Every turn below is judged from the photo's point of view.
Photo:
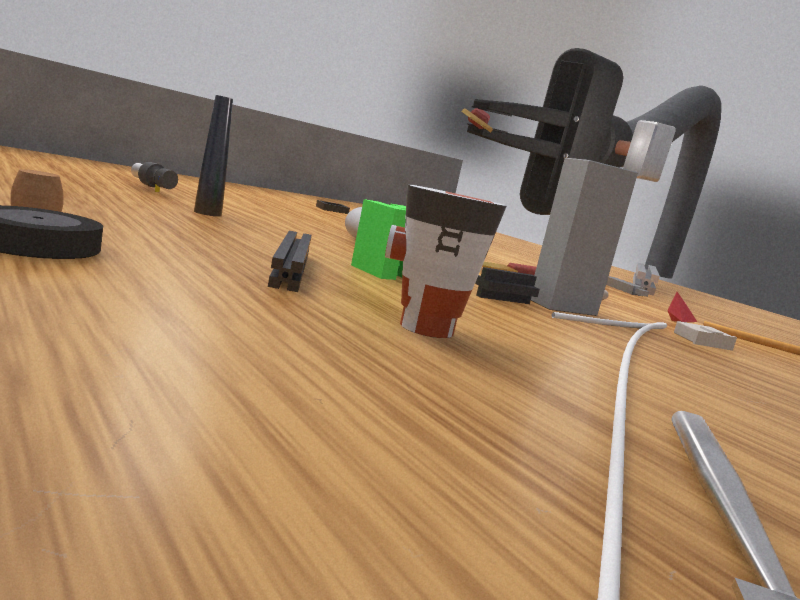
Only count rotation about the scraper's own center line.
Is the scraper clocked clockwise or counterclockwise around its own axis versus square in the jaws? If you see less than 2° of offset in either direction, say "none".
Clockwise

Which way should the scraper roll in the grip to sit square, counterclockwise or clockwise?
Counterclockwise
